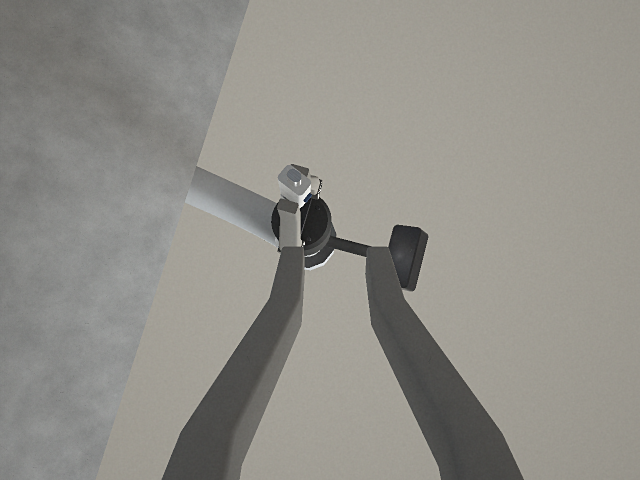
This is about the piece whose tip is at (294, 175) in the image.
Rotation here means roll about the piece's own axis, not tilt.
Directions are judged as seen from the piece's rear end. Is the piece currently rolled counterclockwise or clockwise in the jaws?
Counterclockwise

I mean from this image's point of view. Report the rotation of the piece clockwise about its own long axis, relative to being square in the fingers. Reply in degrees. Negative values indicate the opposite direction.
22
